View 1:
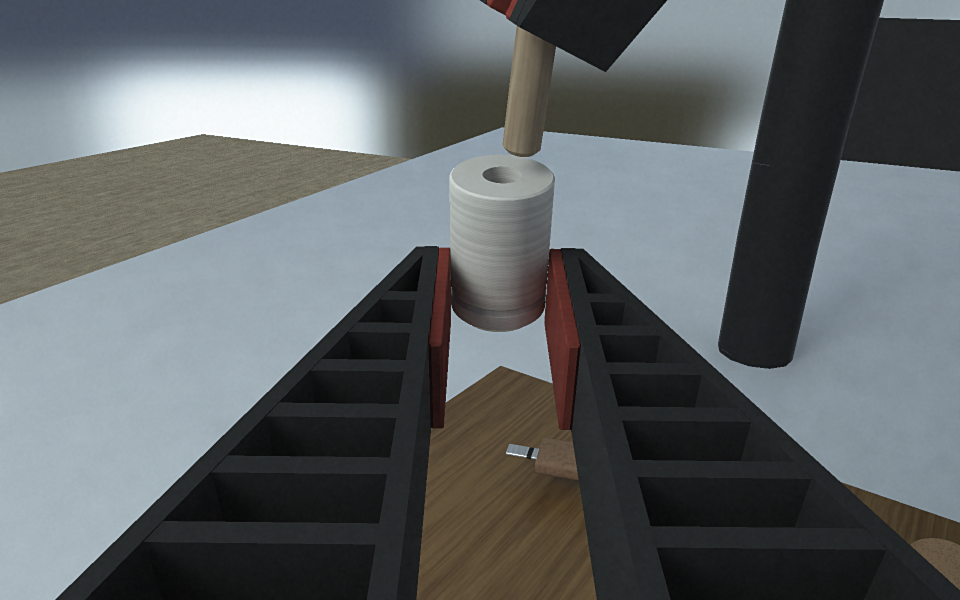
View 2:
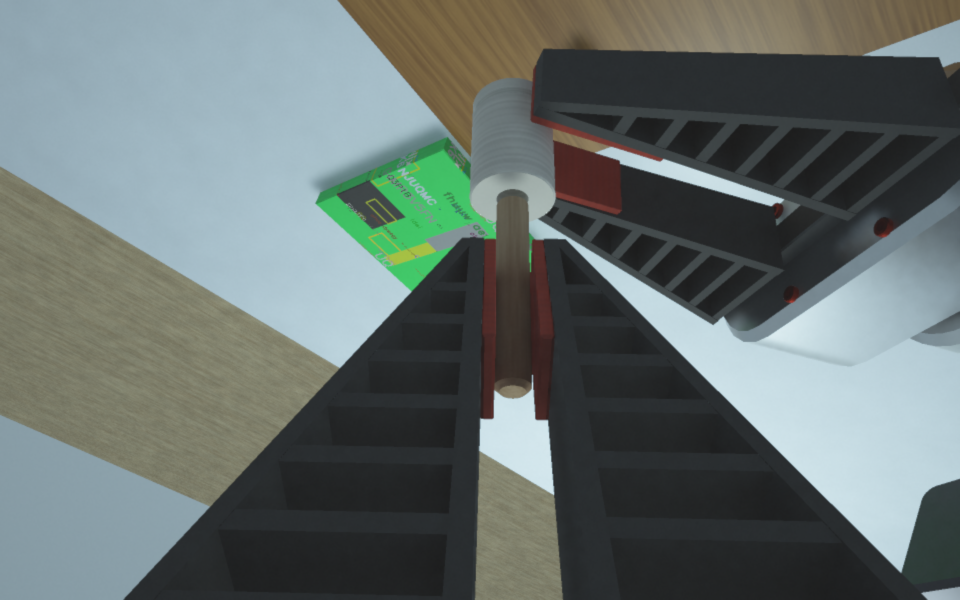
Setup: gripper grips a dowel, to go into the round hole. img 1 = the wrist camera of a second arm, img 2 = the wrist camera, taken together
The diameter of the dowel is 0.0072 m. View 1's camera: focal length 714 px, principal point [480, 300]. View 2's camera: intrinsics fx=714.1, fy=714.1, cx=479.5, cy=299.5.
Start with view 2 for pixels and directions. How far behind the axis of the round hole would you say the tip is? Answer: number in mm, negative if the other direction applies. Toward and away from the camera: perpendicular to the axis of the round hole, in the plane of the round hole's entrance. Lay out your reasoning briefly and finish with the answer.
View 2: tip at [512, 203], round hole at [512, 199]
View 1: tip at [520, 151], round hole at [502, 174]
Let g be the gap along the axis, d the offset away from view 2's camera, and s the offset to the right in view 2
s ≈ 0.0 mm
In view 2 it looks 0.9 mm out along the axis: 0.78 g + 0.63 d = 0.9
In view 1 it looks 3.3 mm across the axis (right is positive): -0.92 d + 0.39 s = 3.3
Solving: g = 4.1 mm, d = -3.6 mm
So: -3.6

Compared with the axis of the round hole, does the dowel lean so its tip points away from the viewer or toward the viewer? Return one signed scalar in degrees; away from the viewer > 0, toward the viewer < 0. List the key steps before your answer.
If it were straight, the dowel would be seen about 52° from end-on
It's seen about 46° from end-on
Its rear end leans 52 - 46 = 6° toward the viewer, so its tip points away from the viewer
So: 6

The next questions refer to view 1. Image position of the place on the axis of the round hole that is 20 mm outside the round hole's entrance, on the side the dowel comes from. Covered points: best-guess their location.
[505, 67]

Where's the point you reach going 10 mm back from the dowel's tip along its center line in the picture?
[528, 98]

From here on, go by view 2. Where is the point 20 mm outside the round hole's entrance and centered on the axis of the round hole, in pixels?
[512, 272]

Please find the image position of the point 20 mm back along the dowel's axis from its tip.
[512, 274]

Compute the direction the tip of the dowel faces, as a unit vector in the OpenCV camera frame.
[0.03, -0.81, 0.59]

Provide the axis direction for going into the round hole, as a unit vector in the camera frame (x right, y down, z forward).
[0.02, -0.86, 0.51]

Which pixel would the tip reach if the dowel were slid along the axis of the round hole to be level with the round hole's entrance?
[512, 189]

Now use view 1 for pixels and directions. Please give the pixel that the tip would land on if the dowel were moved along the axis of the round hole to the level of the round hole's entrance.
[519, 172]

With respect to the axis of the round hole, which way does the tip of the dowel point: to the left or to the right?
left

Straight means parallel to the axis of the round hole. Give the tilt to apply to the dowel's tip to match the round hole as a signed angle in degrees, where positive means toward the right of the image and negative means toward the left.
+5°
